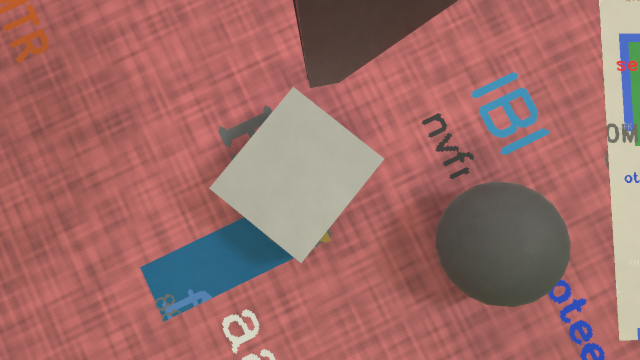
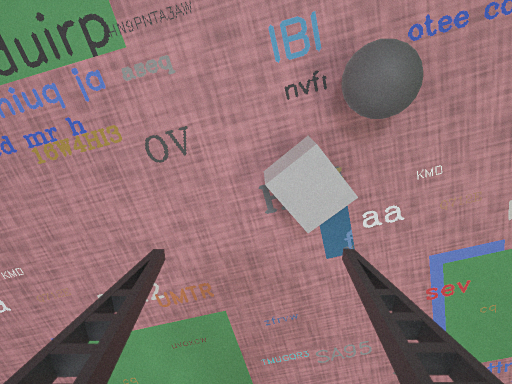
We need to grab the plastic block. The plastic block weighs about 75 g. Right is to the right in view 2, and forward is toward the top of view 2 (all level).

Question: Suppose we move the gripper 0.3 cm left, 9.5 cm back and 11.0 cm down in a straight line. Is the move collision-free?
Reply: Yes.
